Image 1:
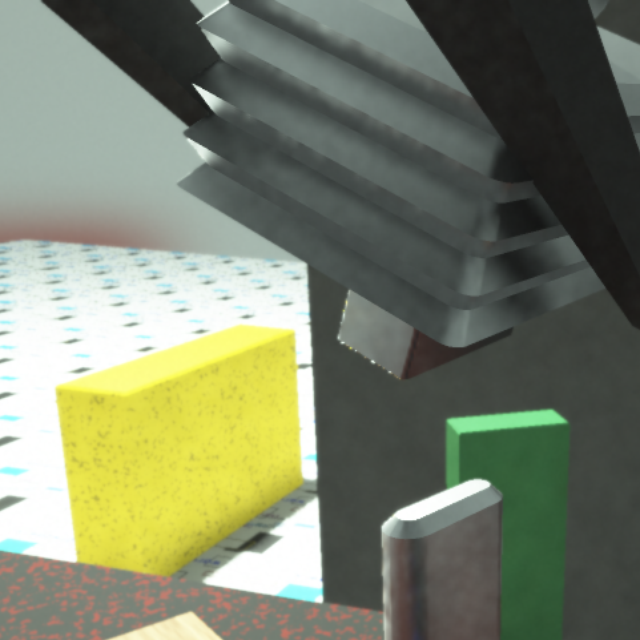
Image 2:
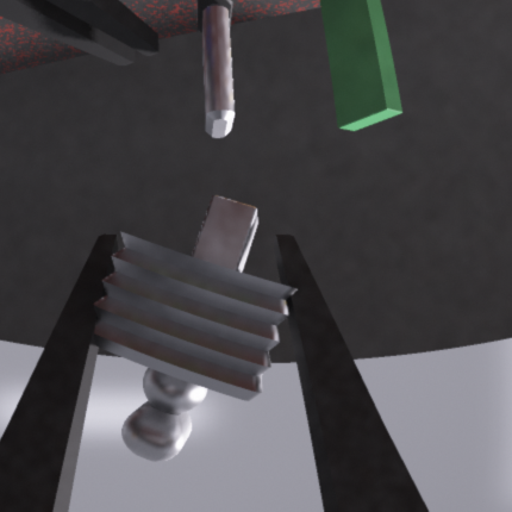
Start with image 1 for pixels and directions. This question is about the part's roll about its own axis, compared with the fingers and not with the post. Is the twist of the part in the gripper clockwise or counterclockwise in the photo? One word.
counterclockwise
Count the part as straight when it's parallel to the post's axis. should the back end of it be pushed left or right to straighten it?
left
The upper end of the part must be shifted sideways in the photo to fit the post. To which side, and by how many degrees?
Left, 14.4°
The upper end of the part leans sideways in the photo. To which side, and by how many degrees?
Right, 14.4°
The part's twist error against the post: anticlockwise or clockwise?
The twist error is anticlockwise.
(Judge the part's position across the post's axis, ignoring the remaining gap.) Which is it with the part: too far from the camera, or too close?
Too far from the camera, 4 mm.
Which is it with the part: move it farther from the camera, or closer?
Move it closer to the camera, 4 mm.
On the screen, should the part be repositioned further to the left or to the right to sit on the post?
It should be repositioned further to the right.
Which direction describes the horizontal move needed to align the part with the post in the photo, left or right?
Right
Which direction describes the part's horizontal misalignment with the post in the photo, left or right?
Left
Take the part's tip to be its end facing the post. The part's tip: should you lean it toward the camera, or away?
toward
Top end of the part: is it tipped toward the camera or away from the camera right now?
toward
